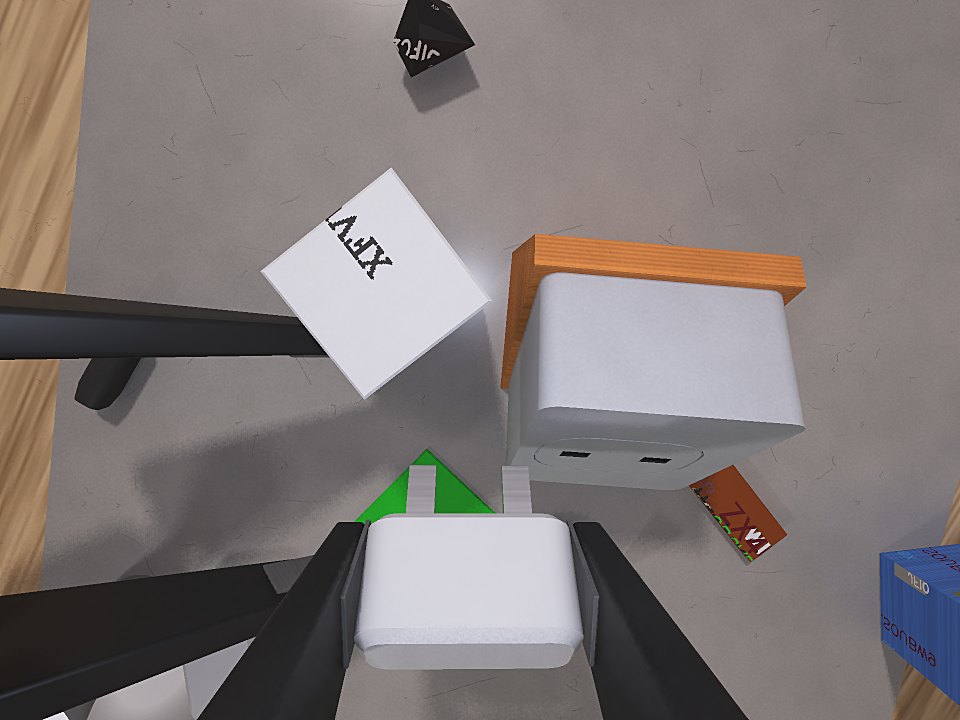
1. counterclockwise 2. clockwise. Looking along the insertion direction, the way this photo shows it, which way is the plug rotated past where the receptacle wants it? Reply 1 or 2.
1
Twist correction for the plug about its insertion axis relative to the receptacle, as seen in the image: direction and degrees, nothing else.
clockwise 2°
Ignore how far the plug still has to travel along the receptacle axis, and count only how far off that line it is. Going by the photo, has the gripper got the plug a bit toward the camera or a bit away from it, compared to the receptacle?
A bit toward the camera, 19 mm.
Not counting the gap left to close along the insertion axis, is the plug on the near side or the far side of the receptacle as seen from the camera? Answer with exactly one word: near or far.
near
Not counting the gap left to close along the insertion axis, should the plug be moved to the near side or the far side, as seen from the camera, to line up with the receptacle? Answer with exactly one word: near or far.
far
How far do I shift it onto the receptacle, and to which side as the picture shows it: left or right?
37 mm to the right
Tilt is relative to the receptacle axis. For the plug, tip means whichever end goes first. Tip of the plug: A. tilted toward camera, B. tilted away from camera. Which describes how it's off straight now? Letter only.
B
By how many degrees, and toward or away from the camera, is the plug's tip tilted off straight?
20 degrees, away from the camera.
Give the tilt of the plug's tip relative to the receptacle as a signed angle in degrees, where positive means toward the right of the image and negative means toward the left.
-6°
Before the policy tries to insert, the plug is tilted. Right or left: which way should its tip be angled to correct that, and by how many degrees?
Right, 6 degrees
